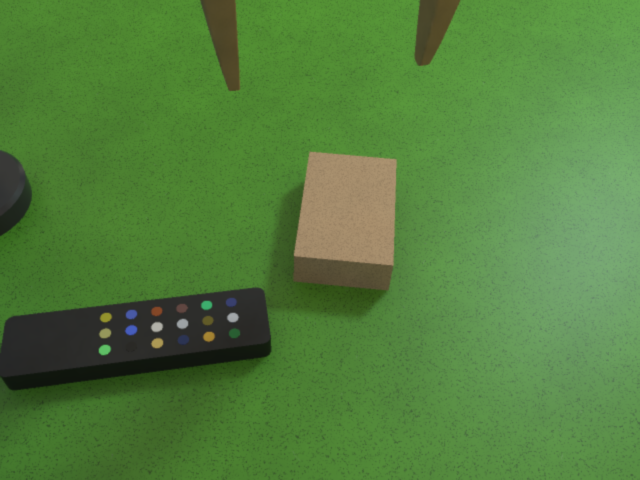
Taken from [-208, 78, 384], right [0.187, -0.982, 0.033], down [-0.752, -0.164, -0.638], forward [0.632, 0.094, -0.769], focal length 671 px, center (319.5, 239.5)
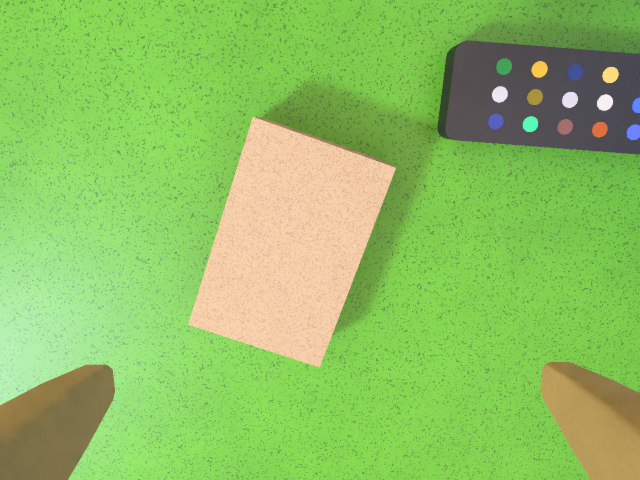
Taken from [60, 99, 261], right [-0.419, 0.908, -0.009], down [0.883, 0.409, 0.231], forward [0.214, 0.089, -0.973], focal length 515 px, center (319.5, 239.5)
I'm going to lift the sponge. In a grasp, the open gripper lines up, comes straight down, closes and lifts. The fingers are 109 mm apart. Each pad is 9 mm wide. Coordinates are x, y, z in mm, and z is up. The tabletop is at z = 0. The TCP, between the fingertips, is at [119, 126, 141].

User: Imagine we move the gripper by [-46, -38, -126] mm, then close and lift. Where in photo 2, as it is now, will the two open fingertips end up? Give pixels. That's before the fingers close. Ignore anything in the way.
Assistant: [177, 135] and [410, 133]

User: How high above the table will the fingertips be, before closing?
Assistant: 15 mm

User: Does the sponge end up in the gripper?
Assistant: No

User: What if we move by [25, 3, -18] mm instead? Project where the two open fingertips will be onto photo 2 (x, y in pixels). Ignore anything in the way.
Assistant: [118, 423] and [481, 422]

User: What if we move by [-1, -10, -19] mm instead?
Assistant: [106, 331] and [485, 329]

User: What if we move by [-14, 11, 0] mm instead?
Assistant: [174, 351] and [609, 348]
